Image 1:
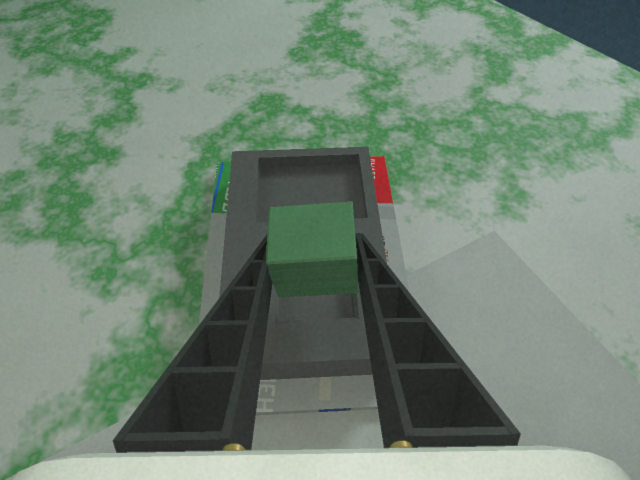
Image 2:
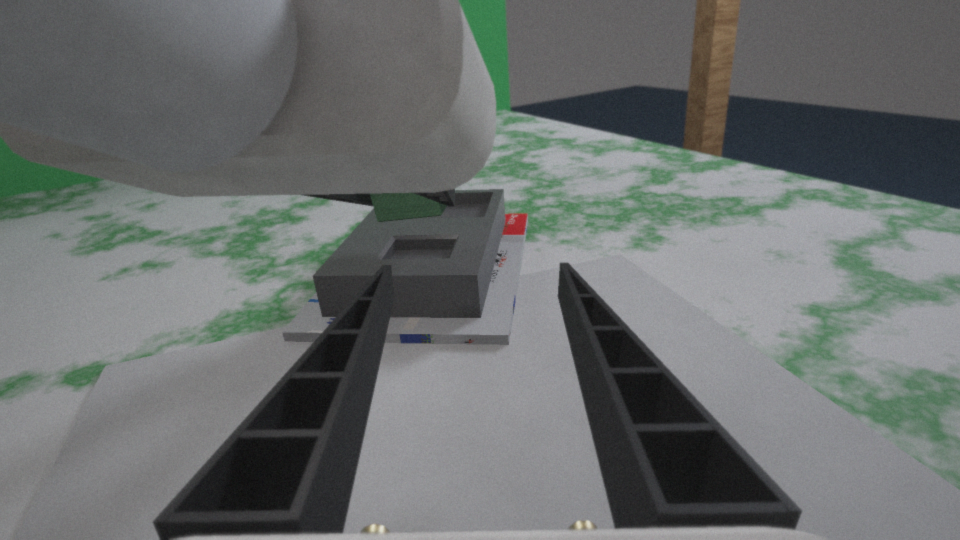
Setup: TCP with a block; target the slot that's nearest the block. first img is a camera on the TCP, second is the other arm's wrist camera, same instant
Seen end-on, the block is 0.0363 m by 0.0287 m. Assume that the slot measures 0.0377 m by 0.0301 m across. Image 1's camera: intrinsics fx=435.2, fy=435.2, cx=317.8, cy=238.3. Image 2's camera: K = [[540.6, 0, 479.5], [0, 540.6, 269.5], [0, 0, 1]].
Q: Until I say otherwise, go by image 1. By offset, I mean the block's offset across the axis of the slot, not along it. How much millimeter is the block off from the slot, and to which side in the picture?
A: 1.2 mm to the right
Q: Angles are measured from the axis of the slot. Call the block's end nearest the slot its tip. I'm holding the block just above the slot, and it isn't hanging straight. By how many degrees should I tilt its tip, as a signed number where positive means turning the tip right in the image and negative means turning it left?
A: -5°
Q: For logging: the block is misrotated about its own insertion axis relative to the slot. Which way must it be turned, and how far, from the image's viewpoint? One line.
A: counterclockwise 2 degrees
